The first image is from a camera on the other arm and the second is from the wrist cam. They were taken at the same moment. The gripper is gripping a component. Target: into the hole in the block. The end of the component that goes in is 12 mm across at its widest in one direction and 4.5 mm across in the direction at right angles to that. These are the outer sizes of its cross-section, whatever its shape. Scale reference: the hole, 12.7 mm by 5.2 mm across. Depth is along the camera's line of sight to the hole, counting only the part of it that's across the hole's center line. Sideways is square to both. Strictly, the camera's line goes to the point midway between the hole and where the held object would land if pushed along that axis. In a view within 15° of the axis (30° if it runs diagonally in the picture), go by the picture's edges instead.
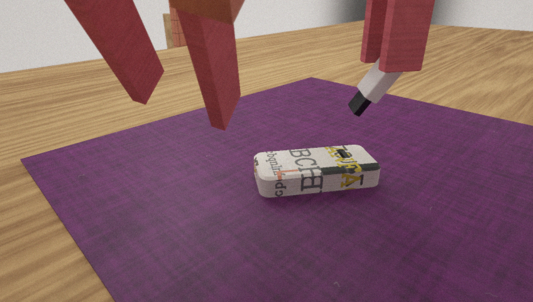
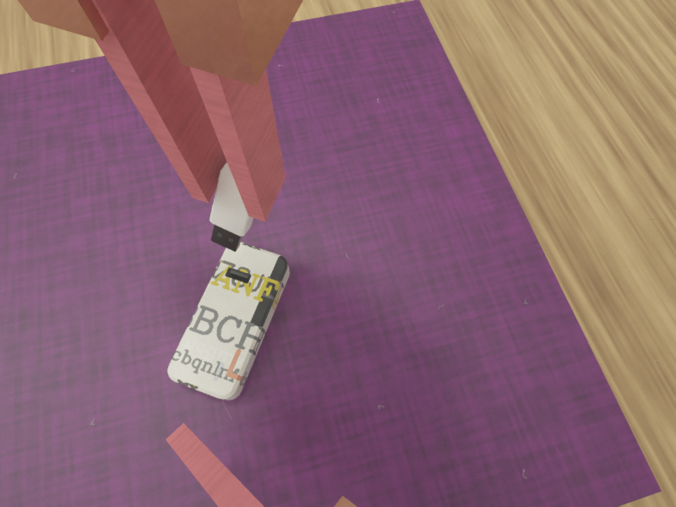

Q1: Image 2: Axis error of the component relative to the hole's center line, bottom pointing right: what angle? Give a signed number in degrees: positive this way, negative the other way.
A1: -31
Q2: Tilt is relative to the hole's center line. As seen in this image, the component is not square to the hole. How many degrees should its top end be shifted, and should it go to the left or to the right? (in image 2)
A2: 31 degrees, to the left
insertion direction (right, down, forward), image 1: [0.01, 0.90, 0.45]
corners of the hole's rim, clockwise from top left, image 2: (228, 266), (251, 274), (247, 284), (224, 275)
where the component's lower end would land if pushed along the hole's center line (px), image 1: (348, 151)
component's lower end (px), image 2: (225, 243)
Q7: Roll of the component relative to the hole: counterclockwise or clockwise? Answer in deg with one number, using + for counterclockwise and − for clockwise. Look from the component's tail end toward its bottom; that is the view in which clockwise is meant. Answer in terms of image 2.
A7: 0
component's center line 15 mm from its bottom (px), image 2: (231, 218)
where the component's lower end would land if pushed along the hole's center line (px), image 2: (237, 265)
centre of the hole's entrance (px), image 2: (238, 275)
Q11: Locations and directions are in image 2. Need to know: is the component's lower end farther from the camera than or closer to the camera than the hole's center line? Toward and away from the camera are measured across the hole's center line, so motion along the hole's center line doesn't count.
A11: farther
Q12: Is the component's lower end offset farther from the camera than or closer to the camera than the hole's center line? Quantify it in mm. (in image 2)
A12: 4.9 mm farther
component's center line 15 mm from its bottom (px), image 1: (369, 90)
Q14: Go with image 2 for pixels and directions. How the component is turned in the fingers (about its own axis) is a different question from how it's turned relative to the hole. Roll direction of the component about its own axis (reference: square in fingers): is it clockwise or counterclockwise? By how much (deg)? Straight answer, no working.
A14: 3° counterclockwise
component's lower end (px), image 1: (353, 110)
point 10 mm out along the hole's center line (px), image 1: (344, 139)
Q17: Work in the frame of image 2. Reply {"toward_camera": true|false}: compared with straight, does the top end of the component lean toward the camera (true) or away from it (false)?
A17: {"toward_camera": false}
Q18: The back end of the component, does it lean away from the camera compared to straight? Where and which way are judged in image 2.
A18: Yes
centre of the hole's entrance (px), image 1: (342, 153)
